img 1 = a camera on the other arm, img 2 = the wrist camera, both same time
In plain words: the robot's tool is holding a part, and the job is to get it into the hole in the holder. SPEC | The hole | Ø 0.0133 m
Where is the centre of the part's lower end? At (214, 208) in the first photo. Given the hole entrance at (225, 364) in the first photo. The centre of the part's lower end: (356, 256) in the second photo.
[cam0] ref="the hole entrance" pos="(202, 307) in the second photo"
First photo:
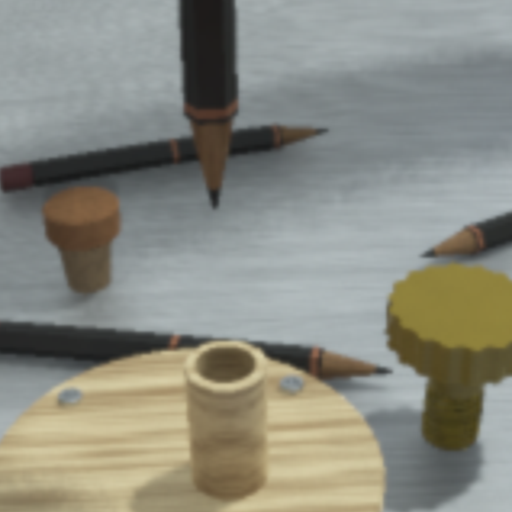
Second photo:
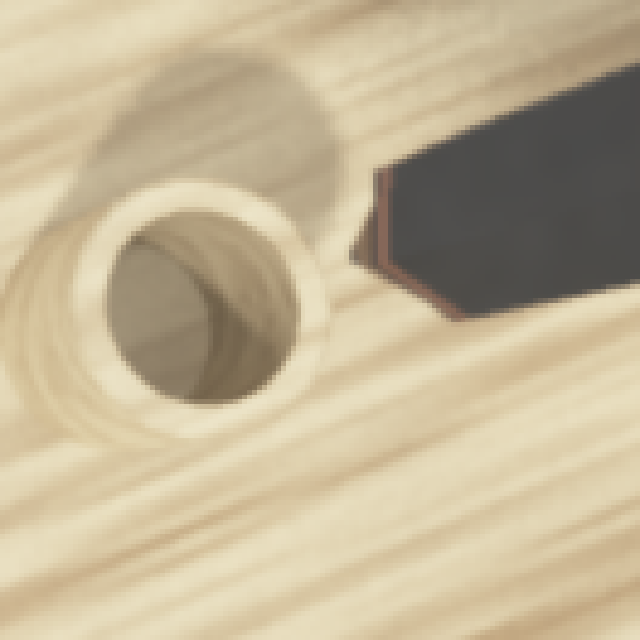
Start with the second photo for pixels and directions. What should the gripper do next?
It's lined up and straight, so slide it straight in.

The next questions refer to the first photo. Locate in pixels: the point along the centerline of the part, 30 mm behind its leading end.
(209, 63)

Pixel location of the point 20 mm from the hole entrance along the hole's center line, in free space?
(222, 284)

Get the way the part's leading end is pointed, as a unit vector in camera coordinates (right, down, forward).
[0.01, 0.74, 0.67]

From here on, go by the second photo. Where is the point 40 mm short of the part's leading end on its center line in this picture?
(582, 189)

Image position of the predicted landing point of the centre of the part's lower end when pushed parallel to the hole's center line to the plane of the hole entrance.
(211, 299)

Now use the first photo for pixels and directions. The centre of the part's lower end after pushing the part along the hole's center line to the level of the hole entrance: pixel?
(221, 364)

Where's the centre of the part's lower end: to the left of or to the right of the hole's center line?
left

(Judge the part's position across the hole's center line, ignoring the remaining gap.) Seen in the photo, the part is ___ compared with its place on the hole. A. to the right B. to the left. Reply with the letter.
B
